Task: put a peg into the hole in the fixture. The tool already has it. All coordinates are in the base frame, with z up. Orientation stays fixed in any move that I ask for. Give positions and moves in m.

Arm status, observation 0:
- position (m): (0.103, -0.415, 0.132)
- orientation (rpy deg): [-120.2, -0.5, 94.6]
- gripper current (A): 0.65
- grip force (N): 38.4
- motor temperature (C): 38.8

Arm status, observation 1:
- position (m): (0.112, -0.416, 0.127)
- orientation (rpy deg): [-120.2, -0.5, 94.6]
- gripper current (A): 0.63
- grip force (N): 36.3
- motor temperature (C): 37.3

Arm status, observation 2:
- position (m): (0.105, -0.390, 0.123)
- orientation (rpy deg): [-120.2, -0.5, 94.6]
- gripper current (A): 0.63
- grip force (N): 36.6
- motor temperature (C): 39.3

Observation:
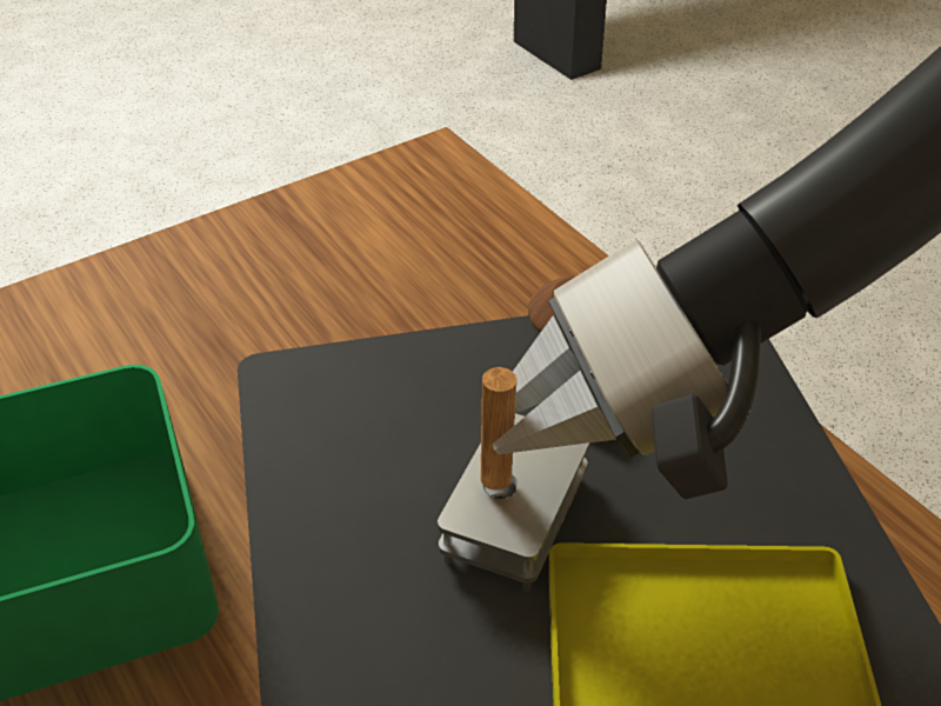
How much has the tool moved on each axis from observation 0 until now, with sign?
(0.002, 0.025, -0.009)
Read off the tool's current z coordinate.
0.123 m
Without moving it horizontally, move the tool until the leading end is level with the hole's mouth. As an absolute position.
(0.105, -0.390, 0.117)
